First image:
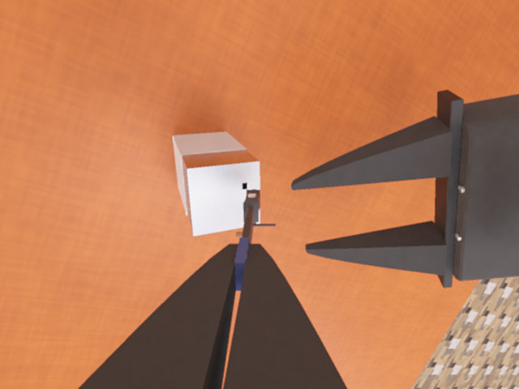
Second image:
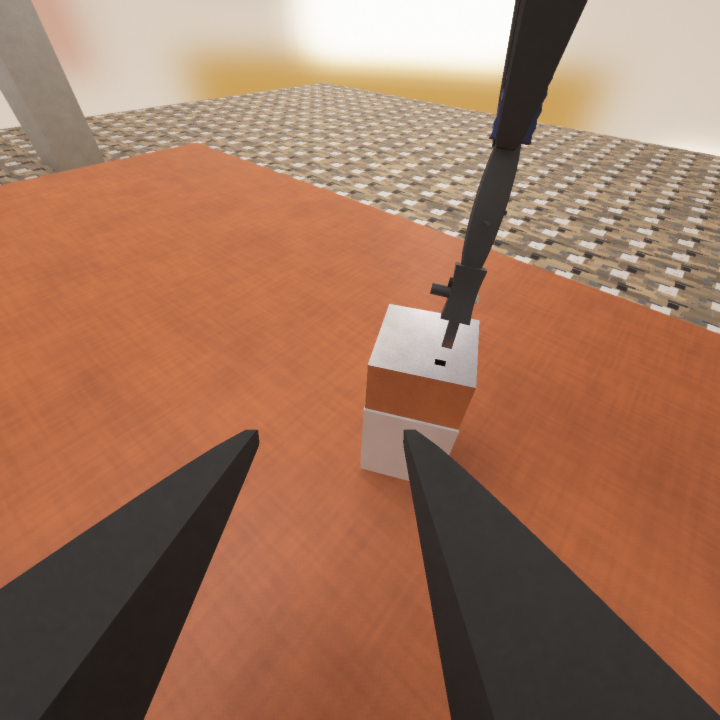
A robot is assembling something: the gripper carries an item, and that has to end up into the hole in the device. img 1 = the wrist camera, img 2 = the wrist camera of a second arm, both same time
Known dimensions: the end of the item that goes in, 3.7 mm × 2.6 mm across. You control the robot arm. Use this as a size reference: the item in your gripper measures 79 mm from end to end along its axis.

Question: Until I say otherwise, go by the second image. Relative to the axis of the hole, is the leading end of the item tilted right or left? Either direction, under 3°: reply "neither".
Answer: neither
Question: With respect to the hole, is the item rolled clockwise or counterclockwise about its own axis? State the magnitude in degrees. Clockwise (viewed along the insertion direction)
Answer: Unclear from this view: probably between 14° clockwise and 21° counterclockwise. A closer look or another angle would help.
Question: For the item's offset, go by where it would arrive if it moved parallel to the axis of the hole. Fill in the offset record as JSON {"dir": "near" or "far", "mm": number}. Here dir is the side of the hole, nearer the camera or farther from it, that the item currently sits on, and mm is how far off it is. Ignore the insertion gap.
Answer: {"dir": "near", "mm": 2.3}
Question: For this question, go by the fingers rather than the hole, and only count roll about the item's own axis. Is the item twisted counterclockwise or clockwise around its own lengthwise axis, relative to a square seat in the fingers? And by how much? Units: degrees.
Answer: Can't tell exactly from this view: somewhere between 6° clockwise and 29° counterclockwise. I'd look again from closer, or from another side.
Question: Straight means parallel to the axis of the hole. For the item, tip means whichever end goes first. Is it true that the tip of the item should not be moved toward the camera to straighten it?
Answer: Yes
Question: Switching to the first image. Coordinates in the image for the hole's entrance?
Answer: (244, 186)
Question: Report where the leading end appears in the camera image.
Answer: (254, 191)
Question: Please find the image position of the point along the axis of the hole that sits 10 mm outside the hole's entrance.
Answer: (249, 192)
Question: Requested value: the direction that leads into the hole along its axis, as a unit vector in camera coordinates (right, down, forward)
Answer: [-0.36, -0.35, 0.86]
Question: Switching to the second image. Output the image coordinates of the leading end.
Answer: (446, 346)
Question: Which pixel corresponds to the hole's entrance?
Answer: (440, 362)
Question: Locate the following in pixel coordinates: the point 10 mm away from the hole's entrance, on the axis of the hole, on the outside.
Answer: (445, 343)
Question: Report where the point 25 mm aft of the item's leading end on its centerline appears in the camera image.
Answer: (467, 277)
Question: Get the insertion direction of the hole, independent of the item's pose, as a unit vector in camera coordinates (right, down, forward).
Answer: [-0.03, 0.68, 0.73]
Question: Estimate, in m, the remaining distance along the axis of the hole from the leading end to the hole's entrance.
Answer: 0.0107 m
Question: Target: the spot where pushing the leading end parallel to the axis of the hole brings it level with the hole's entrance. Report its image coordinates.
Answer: (440, 367)
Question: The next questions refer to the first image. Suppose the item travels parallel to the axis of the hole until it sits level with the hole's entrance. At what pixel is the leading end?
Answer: (248, 185)
